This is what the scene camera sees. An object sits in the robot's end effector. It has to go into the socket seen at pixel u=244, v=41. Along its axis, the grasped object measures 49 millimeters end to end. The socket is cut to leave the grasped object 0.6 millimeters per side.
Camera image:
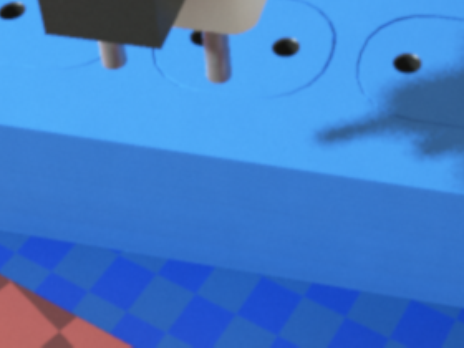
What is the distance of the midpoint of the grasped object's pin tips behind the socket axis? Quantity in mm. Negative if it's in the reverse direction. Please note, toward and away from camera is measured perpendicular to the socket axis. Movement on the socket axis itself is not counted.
-36.9
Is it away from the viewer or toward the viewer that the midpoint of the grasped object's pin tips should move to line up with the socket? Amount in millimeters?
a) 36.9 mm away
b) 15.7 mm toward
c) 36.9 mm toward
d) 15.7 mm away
a
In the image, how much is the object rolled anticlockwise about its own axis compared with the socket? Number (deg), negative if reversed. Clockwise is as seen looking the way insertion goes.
+1
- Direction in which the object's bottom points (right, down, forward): [-0.01, 0.80, 0.60]
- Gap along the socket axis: 31.9 mm
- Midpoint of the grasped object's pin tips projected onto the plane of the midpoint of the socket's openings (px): (188, 185)
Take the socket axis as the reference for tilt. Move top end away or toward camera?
toward
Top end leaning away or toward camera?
away
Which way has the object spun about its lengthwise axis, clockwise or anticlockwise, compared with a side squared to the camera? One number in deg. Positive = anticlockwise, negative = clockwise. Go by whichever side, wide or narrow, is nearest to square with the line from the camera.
-24
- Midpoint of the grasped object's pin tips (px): (167, 70)
